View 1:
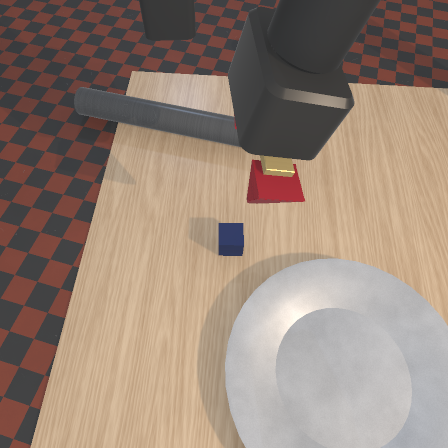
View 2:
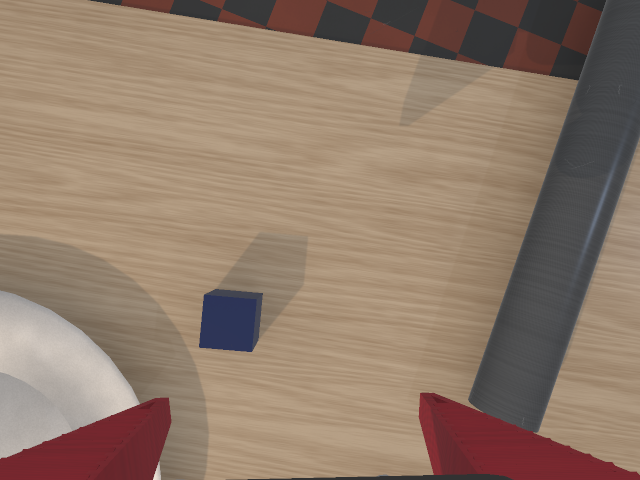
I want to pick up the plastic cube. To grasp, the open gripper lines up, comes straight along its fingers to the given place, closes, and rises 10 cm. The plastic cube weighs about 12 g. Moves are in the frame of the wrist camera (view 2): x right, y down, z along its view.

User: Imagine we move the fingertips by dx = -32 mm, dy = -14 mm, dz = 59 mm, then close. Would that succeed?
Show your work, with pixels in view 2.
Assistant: Open fingertips: (143, 323) and (314, 320)
Their height above the table: 30 mm
Way in: clear.
Between the pads: nothing. They close 5 mm short of it.
Answer: No

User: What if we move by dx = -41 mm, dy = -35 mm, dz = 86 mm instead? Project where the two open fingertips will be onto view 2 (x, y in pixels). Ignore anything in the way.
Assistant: (148, 270) and (297, 268)
